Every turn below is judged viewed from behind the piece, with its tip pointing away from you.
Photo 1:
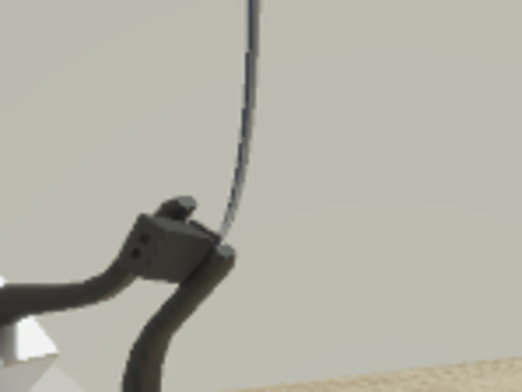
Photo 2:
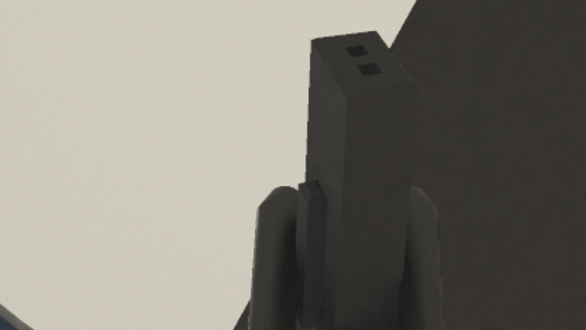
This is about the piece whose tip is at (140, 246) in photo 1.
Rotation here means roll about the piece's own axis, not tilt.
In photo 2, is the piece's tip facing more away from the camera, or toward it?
Toward
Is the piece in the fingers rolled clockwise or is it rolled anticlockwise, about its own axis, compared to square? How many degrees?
Clockwise, 18.9°
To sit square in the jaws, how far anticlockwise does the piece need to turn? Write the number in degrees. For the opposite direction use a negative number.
18.9
